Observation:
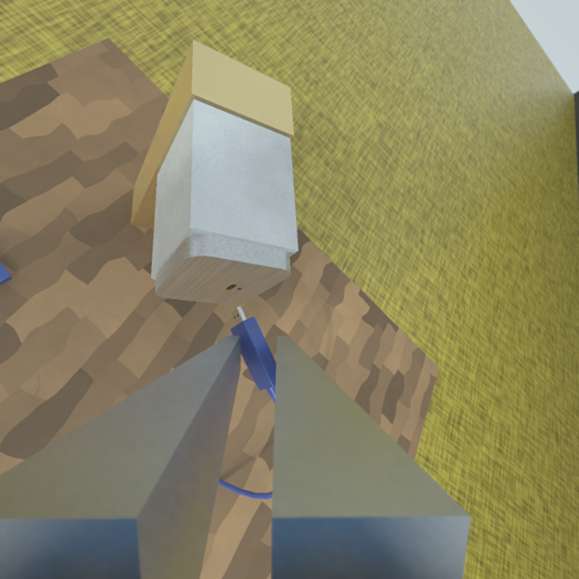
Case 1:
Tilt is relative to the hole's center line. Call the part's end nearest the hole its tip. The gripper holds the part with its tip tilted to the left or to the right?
The tip is tilted to the left.
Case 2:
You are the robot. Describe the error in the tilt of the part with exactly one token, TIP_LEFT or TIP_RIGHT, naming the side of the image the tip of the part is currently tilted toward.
TIP_LEFT
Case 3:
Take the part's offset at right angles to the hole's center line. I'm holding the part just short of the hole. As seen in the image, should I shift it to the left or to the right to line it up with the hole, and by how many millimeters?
To the left, 2 mm
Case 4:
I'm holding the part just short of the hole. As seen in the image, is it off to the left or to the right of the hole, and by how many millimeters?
To the right, 2 mm
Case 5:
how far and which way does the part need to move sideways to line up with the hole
2 mm left
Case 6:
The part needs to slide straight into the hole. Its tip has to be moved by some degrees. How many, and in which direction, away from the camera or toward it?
8 degrees, away from the camera.
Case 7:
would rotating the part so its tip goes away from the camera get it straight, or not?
yes
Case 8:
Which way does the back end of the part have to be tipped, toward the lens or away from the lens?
Toward the lens
